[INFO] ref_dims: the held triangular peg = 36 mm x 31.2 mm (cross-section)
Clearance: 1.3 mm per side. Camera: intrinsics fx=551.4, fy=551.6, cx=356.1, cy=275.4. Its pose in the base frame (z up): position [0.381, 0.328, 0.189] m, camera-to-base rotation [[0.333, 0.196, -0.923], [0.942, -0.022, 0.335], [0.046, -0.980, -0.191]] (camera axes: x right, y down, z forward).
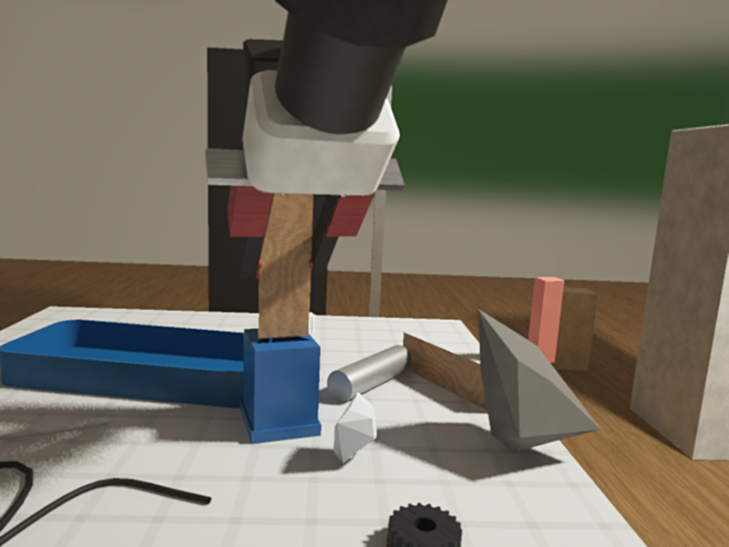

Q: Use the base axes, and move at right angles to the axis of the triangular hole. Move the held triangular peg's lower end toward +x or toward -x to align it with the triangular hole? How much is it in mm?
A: +x, 0.1 mm
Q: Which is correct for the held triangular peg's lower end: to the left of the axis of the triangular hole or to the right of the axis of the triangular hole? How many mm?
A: 0.0 mm
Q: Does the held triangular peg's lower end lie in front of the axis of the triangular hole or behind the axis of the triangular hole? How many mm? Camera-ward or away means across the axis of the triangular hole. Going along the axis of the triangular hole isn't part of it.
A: Unclear from this view: probably between 7.0 mm in front and 3.0 mm behind. I'd look again from closer, or from another side.
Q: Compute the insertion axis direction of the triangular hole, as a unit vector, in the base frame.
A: [0.00, 0.00, -1.00]
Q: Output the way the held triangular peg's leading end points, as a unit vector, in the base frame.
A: [-0.01, 0.00, -1.00]
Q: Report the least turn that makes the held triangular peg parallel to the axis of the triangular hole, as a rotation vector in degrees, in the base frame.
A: [0, 0, 0]
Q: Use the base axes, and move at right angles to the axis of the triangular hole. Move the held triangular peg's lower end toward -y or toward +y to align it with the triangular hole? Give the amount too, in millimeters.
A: 0.0 mm
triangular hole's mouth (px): [280, 337]
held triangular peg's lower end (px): [280, 332]
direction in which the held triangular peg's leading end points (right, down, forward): [-0.05, 0.98, 0.20]
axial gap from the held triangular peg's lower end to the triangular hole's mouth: 3.6 mm
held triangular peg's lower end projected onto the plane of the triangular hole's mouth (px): [280, 337]
